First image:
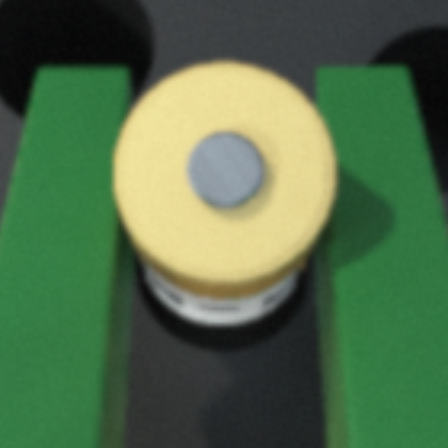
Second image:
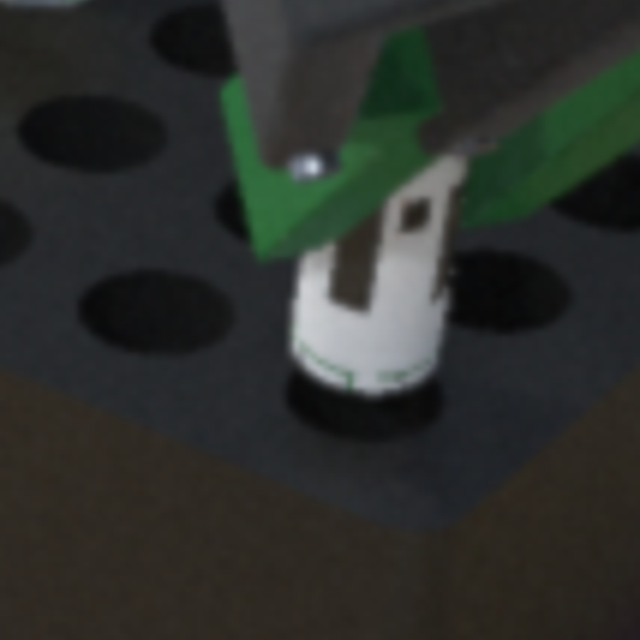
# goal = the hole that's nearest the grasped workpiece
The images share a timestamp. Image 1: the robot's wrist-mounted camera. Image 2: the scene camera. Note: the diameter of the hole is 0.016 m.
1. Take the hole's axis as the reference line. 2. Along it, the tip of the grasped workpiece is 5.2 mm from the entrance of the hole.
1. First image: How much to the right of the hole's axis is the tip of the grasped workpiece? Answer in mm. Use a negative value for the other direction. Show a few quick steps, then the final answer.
Lower end at [222, 241], hole at [223, 262]
Gap along the axis ≈ 5.2 mm
Pushed straight in, it lands at [222, 253]
Its miss has a component of 0.8 px to the left
Scale that way ≈ 11.21 px/mm
Offset = 0.8 / 11.21 = 0.1 mm
=> -0.1
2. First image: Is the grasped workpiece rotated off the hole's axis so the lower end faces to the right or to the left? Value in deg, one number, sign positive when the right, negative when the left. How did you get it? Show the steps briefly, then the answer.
Lower end at [222, 241]
50 mm back along its center line: [225, 171]
If it were straight, that would be at [222, 85]
The difference has a component of 3.4 px to the right
At about 15.52 px/mm, that's 3.4 / 15.52 = 0.2 mm
Its back end leans asin(0.2 / 50) = 0° that way
=> 0
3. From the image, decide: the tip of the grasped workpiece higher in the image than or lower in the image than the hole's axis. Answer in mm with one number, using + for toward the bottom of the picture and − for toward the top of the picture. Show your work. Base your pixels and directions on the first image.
Lower end at [222, 241], hole at [223, 262]
Gap along the axis ≈ 5.2 mm
Pushed straight in, it lands at [222, 253]
Its miss has a component of 9.5 px toward the top of the picture
Scale that way ≈ 11.08 px/mm
Offset = 9.5 / 11.08 = 0.9 mm
=> -0.9
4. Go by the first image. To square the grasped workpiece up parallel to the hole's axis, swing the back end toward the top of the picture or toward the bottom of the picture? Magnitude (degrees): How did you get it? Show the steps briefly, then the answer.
Lower end at [222, 241]
50 mm back along its center line: [225, 171]
If it were straight, that would be at [222, 85]
The difference has a component of 84.7 px toward the bottom of the picture
At about 15.04 px/mm, that's 84.7 / 15.04 = 5.6 mm
Its back end leans asin(5.6 / 50) = 6° that way, so its lower end points toward the top of the picture
=> Up, 6°
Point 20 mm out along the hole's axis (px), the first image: [223, 214]
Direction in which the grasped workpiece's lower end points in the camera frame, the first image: [-0.02, 0.20, 0.98]
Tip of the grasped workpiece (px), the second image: [364, 347]
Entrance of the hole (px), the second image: [364, 396]
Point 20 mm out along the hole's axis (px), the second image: [379, 222]
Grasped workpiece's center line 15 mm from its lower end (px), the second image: [383, 225]
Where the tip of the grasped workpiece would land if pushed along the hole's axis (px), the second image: [360, 392]
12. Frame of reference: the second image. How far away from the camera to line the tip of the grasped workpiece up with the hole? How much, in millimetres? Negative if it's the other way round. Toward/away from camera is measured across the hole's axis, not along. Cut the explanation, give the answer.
-0.8
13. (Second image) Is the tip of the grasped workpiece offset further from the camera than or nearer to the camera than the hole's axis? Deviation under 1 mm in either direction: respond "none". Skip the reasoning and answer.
none
